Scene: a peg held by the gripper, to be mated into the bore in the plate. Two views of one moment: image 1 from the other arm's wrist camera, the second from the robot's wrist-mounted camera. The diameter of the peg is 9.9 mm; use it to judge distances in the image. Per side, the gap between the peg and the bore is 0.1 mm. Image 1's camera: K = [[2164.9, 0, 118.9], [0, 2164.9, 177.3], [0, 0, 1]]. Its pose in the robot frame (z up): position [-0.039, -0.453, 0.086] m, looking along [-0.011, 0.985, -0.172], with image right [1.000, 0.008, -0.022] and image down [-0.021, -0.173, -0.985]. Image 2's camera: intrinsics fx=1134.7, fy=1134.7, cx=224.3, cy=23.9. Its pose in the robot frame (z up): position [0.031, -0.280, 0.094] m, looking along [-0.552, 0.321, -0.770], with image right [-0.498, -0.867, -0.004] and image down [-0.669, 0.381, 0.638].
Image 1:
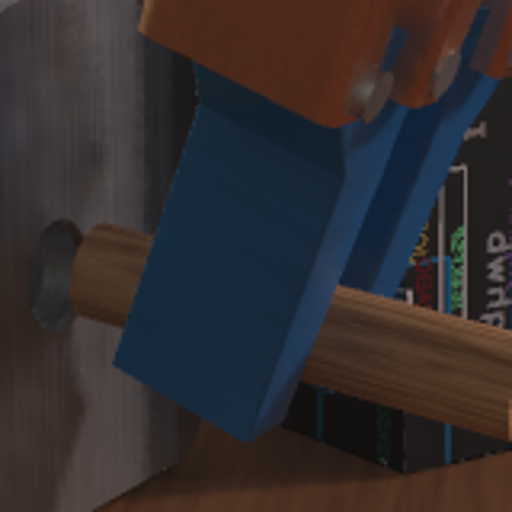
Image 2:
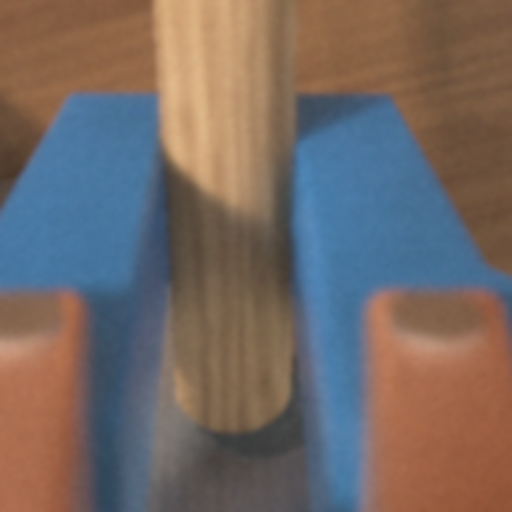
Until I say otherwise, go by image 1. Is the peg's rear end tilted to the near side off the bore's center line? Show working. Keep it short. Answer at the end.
If it were straight, the peg would be seen about 60° from end-on
It's seen about 63° from end-on
Its rear end leans 63 - 60 = 3° to the far side, so its tip points to the near side
Answer: no

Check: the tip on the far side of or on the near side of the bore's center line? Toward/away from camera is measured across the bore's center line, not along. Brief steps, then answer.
Image 1: tip at [94, 270], bore at [59, 276]
Image 2: tip at [233, 385], bore at [256, 399]
Let g be the gap along the axis, d the offset away from image 1's camera, and s the offset downward in image 1
s ≈ -1.0 mm
In image 1 it looks 3.5 mm out along the axis: 0.86 g + 0.51 d = 3.5
In image 2 it looks -2.1 mm across the axis (right is positive): -0.98 d + 0.22 s = -2.1
Solving: g = 2.9 mm, d = 1.9 mm
Answer: far side

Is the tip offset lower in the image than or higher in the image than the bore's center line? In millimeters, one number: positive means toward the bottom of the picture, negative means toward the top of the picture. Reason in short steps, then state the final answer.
Tip at [94, 270], bore at [59, 276]
Gap along the axis ≈ 3.0 mm
Pushed straight in, it lands at [69, 267]
Its miss has a component of 9.6 px toward the top of the picture
Scale that way ≈ 9.79 px/mm
Offset = 9.6 / 9.79 = 1.0 mm
Answer: -1.0

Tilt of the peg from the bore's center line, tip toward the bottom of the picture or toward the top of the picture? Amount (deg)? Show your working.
Tip at [94, 270]
30 mm back along its center line: [363, 345]
If it were straight, that would be at [366, 297]
The difference has a component of 47.4 px toward the bottom of the picture
At about 10.5 px/mm, that's 47.4 / 10.5 = 4.5 mm
Its rear end leans asin(4.5 / 30) = 9° that way, so its tip points toward the top of the picture
Answer: up, 9 degrees
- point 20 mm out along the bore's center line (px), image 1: [234, 294]
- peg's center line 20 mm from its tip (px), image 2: [229, 205]
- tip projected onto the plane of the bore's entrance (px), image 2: [233, 404]

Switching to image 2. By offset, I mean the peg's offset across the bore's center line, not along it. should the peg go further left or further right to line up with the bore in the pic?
further right

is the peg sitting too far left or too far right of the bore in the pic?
too far left
